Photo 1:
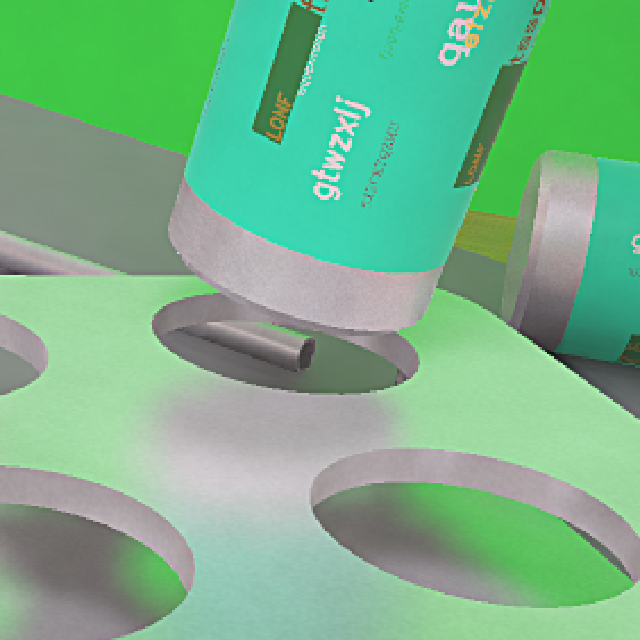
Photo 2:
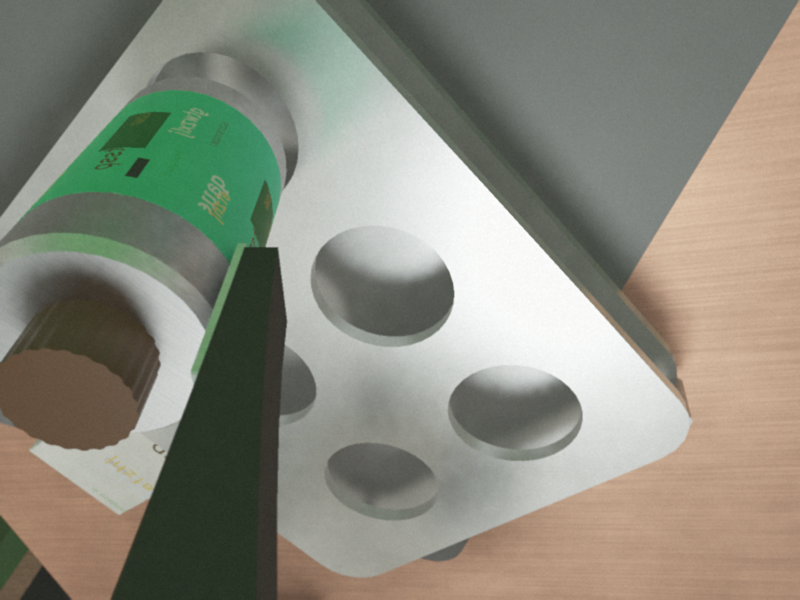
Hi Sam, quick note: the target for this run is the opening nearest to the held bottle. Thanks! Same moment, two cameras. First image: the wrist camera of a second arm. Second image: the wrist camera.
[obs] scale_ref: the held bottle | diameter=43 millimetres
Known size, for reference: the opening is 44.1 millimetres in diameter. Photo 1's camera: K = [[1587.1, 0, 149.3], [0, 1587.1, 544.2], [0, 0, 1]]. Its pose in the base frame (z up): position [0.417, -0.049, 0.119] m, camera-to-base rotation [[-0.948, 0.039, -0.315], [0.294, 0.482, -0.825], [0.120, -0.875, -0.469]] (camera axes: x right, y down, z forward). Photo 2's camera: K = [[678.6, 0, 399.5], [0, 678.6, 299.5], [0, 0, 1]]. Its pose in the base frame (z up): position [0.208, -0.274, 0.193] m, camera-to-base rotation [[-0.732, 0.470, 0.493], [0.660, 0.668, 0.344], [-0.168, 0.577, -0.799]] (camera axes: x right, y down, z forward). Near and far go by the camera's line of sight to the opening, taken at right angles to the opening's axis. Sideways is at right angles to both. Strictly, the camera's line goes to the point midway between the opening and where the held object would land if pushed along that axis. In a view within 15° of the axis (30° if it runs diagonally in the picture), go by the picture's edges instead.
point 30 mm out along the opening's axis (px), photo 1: (316, 158)
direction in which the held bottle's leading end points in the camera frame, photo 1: [-0.27, 0.81, 0.52]
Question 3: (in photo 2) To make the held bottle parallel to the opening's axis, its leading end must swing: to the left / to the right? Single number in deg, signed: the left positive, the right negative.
-7
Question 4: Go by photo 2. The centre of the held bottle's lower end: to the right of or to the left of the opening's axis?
right
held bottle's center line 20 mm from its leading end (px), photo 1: (335, 158)
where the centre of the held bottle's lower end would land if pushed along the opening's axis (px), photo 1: (282, 342)
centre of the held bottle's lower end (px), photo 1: (294, 276)
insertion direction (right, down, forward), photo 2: [0.17, -0.58, 0.80]
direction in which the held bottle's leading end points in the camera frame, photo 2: [0.00, -0.59, 0.81]
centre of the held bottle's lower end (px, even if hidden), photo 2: (203, 157)
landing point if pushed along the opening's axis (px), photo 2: (220, 140)
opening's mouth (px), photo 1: (285, 339)
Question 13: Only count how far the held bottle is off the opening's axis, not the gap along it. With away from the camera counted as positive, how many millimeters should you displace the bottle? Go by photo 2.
-0.9 mm
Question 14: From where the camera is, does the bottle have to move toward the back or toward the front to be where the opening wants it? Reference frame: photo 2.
front
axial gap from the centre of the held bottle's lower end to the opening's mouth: 11.2 mm
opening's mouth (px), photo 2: (219, 136)
